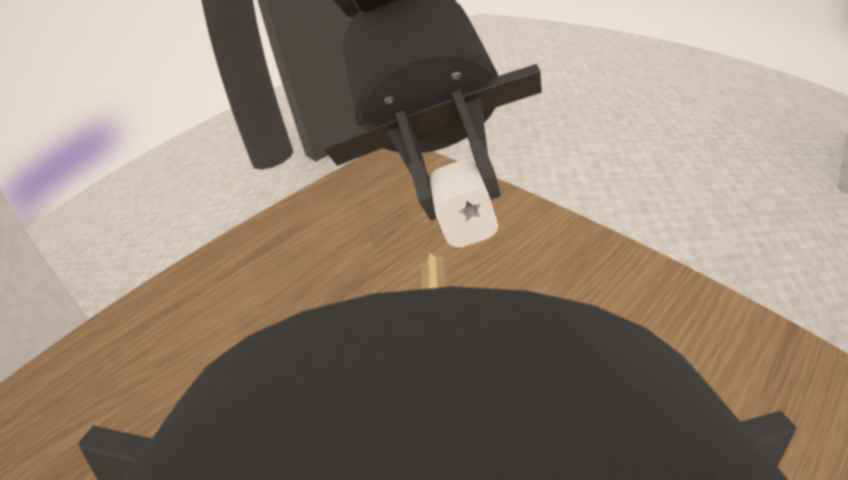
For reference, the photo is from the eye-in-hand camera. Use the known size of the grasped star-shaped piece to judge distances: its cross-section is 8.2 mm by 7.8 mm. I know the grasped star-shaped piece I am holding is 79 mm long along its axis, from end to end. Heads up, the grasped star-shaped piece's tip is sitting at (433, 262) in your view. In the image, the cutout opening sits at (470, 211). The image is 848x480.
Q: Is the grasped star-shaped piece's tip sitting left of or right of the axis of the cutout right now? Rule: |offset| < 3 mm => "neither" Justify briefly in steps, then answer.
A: Leading end at (433, 262), cutout at (470, 211)
Gap along the axis ≈ 26.1 mm
Pushed straight in, it lands at (427, 224)
Its miss has a component of 44.7 px left
Scale that way ≈ 2.45 px/mm
Offset = 44.7 / 2.45 = 18.2 mm
Final answer: Left

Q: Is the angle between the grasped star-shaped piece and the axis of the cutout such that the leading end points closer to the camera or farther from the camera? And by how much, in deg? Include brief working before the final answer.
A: If it were straight, the grasped star-shaped piece would be seen about 38° from end-on
It's seen about 21° from end-on
Its rear end leans 38 - 21 = 17° closer to the camera, so its leading end points farther from the camera
Final answer: 17° farther

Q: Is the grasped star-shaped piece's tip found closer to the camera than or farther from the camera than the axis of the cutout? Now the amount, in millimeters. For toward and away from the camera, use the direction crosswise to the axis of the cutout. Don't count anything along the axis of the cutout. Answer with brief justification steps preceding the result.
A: Leading end at (433, 262), cutout at (470, 211)
Gap along the axis ≈ 26.1 mm
Pushed straight in, it lands at (427, 224)
Its miss has a component of 3.3 px farther from the camera
Scale that way ≈ 2.07 px/mm
Offset = 3.3 / 2.07 = 1.6 mm
Final answer: 1.6 mm farther

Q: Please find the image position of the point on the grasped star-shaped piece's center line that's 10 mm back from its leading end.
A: (434, 273)
